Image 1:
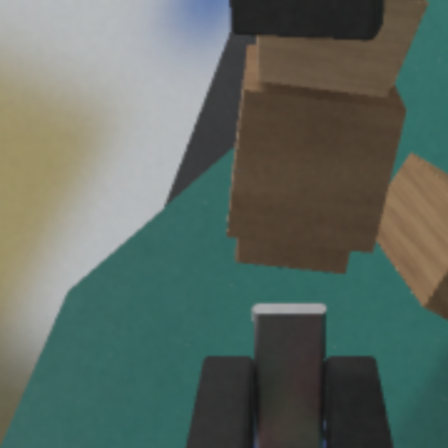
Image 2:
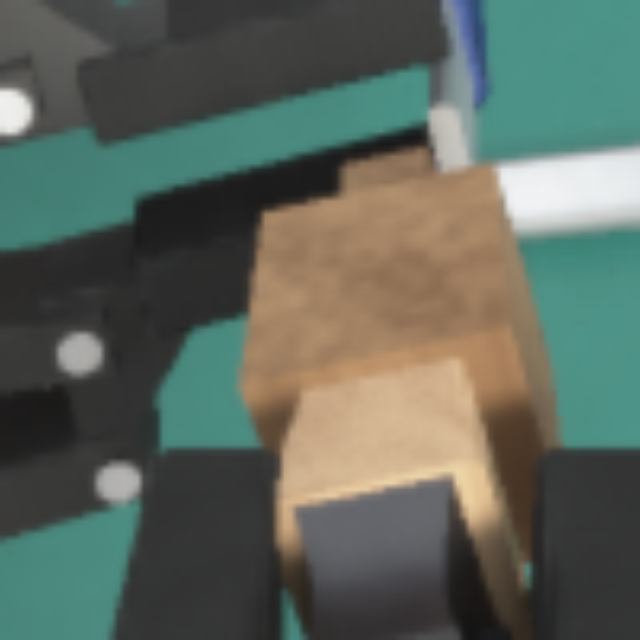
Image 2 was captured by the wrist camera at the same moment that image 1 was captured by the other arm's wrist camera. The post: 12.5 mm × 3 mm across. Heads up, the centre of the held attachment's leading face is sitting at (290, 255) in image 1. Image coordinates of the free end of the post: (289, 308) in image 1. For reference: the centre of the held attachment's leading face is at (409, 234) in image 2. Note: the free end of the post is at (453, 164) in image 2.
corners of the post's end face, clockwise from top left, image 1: (253, 303), (325, 303), (326, 313), (252, 313)
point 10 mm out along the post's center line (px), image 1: (289, 257)
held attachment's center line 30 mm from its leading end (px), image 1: (320, 80)
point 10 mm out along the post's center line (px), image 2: (455, 210)
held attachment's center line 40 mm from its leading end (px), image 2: (411, 559)
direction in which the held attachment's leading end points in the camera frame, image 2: [-0.01, -0.40, 0.92]
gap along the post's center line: 13.0 mm
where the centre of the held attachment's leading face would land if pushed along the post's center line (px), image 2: (411, 174)
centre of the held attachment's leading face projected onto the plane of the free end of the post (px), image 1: (290, 323)

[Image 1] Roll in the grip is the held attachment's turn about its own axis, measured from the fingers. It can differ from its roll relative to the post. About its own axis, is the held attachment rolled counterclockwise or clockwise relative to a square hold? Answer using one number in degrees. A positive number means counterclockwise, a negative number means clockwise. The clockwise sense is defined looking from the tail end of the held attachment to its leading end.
+15

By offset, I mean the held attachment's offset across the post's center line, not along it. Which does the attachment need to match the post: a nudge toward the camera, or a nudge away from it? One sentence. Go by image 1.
It needs a nudge away from the camera.

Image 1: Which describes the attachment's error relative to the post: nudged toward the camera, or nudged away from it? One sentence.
It's nudged toward the camera.

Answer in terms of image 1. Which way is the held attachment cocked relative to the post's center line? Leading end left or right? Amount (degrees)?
left, 8°

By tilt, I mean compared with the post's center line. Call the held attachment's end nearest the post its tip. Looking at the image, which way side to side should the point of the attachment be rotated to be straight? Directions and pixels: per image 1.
Right

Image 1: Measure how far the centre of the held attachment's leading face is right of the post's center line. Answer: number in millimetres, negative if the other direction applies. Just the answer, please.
+0.1

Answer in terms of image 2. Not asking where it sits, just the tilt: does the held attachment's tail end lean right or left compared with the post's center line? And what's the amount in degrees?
right, 1°

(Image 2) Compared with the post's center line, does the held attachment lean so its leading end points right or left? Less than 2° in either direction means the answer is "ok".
ok
